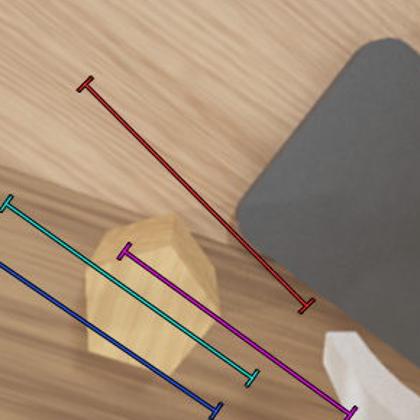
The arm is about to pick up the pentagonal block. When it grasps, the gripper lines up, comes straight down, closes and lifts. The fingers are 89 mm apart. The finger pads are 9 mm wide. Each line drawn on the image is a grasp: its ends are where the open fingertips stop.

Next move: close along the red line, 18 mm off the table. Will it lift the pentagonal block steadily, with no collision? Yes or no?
No
